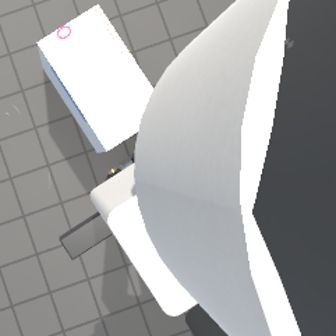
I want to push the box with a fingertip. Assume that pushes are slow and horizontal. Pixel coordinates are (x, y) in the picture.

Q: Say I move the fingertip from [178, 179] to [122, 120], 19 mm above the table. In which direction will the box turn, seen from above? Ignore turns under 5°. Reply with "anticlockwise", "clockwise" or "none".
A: none
